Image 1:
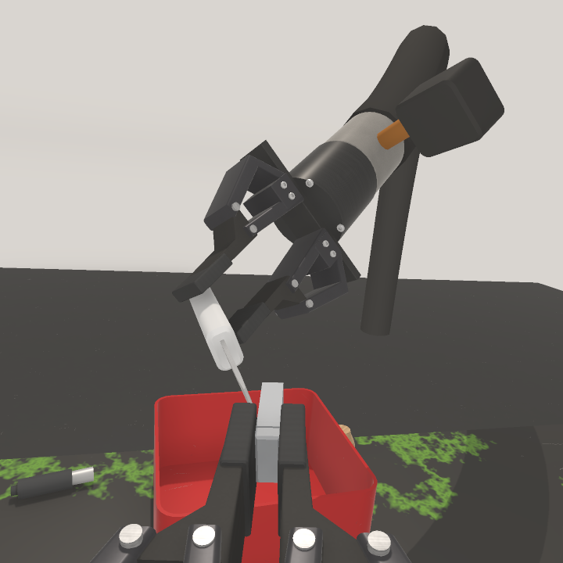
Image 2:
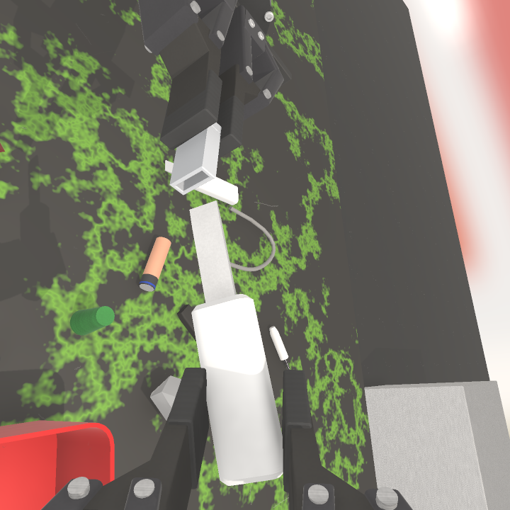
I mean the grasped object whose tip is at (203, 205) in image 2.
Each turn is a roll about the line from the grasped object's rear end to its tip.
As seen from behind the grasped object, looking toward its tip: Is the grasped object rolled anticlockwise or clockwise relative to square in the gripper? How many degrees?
anticlockwise, 16.7°
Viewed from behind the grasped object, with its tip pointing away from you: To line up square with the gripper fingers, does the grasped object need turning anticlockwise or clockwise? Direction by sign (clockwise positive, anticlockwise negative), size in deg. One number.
+16.7
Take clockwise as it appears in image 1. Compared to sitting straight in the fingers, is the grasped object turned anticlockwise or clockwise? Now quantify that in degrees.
clockwise, 16.7°
